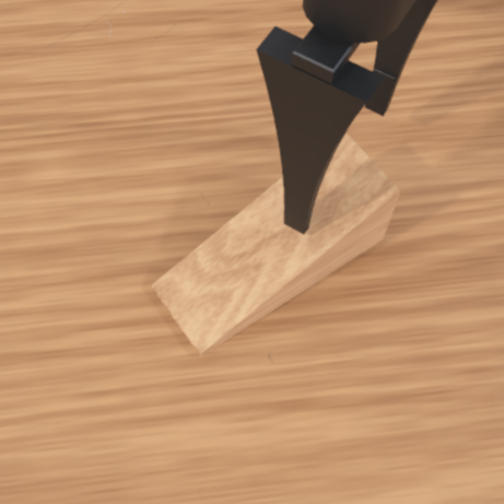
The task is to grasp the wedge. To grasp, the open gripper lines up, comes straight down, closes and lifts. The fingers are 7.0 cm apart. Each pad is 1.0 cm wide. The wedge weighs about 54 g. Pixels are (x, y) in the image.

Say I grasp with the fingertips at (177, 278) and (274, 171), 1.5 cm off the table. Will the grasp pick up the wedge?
No.
